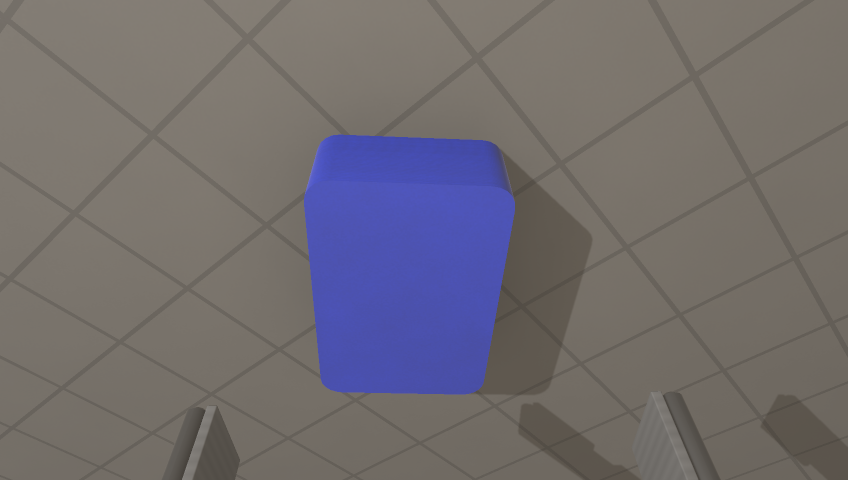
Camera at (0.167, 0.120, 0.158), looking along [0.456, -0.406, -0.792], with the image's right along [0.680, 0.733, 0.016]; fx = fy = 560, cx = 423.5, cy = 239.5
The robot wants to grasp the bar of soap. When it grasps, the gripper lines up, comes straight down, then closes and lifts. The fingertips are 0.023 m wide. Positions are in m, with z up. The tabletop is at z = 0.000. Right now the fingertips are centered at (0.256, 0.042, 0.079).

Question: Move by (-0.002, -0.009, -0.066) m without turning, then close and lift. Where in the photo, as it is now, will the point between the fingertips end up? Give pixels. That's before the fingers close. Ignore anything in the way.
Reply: (404, 265)

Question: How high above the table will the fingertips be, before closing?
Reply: 0.013 m

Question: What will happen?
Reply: It's held firmly, and lifts cleanly.
